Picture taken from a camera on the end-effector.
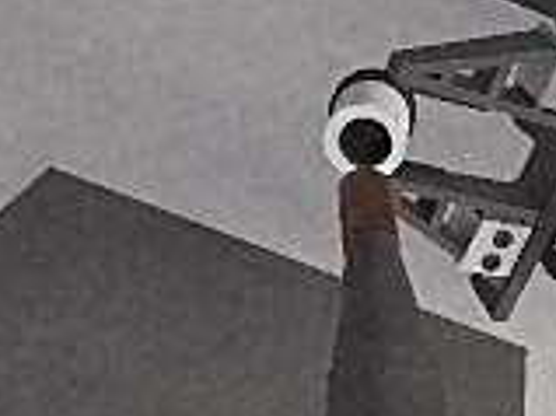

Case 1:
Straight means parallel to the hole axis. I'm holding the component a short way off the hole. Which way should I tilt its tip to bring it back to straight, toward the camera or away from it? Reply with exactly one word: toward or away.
away

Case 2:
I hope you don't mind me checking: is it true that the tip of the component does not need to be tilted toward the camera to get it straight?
Yes

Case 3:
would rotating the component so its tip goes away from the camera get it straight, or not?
yes

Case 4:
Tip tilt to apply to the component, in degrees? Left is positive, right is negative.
-12.3°

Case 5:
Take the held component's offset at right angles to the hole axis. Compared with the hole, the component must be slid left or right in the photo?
Left

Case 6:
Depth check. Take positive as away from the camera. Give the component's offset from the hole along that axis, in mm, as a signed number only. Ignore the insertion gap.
+2.7

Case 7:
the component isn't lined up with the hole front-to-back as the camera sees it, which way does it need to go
forward, toward the camera

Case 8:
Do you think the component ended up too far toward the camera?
No
